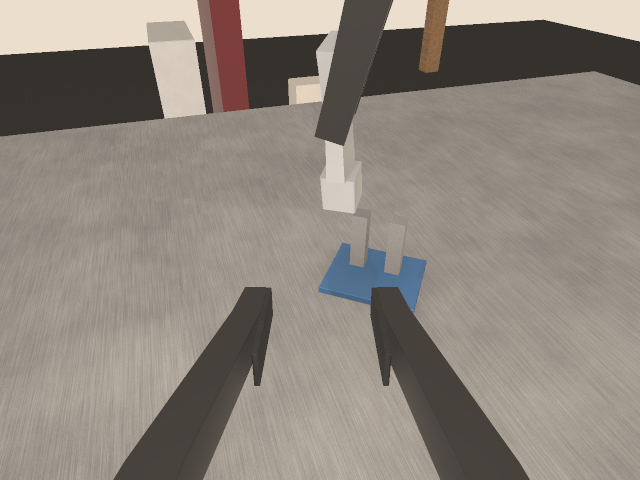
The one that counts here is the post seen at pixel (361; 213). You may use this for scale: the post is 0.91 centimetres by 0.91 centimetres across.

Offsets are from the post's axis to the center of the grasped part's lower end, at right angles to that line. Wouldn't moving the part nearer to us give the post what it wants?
No
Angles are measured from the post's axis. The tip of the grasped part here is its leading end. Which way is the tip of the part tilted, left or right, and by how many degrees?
Right, 4 degrees
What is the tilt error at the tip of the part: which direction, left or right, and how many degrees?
Right, 4°
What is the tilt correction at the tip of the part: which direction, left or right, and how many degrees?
Left, 4°
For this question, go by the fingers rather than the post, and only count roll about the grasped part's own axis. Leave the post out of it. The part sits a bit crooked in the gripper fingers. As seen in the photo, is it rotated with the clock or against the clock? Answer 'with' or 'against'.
with
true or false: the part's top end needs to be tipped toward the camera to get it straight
false
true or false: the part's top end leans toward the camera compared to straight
true
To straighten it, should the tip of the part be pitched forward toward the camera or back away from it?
The tip should be pitched forward toward the camera.
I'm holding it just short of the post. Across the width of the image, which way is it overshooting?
To the left.
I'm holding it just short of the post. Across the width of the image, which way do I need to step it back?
To the right.
